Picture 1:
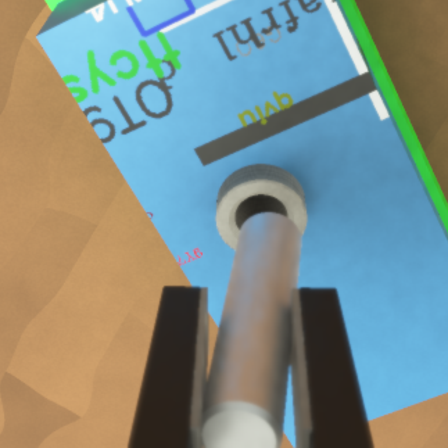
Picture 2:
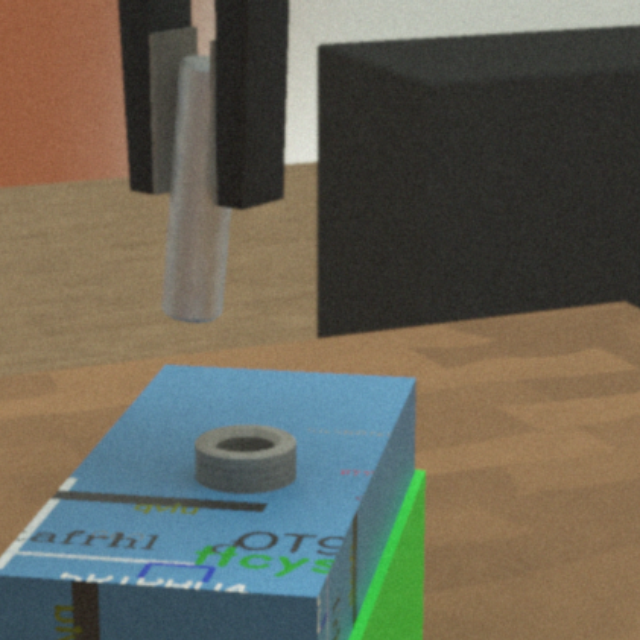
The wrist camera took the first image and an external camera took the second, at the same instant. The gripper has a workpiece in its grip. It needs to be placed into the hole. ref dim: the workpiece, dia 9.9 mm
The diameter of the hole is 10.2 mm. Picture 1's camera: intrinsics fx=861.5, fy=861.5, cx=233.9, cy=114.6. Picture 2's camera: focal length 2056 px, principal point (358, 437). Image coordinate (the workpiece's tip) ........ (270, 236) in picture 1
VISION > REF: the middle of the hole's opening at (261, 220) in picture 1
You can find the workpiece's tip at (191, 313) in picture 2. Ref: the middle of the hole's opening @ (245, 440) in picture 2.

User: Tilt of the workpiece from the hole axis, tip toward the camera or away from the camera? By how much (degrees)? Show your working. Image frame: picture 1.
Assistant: If it were straight, the workpiece would be seen about 33° from end-on
It's seen about 34° from end-on
Its tail end leans 34 - 33 = 1° away from the camera, so its tip points toward the camera
Final answer: Toward, 1°
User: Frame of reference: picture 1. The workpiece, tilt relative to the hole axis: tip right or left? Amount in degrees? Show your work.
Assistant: Tip at (270, 236)
30 mm back along its center line: (249, 368)
If it were straight, that would be at (276, 366)
The difference has a component of 27.2 px left
At about 7.92 px/mm, that's 27.2 / 7.92 = 3.4 mm
Its tail end leans asin(3.4 / 30) = 7° that way, so its tip points right
Final answer: Right, 7°
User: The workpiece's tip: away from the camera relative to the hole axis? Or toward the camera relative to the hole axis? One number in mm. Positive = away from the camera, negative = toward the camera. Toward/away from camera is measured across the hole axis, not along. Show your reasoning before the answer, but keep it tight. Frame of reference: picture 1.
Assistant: Picture 1: tip at (270, 236), hole at (261, 220)
Picture 2: tip at (191, 313), hole at (245, 440)
Let g be the gap along the axis, d the offset away from picture 1's camera, and s the offset to the right in picture 1
s ≈ 1.5 mm
In picture 1 it looks 2.6 mm out along the axis: 0.53 g + 0.85 d - 0.01 s = 2.6
In picture 2 it looks 20.7 mm out along the axis: 0.94 g + 0.26 d + 0.19 s = 20.7
Solving: g = 25.2 mm, d = -12.6 mm
Final answer: -12.6
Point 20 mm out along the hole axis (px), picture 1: (263, 283)
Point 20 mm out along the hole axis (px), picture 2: (244, 327)
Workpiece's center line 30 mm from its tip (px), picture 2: (205, 134)
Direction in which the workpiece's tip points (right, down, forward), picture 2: [-0.11, 0.92, 0.37]
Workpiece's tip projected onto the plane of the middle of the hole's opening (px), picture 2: (194, 458)
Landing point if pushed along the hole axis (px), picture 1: (267, 162)
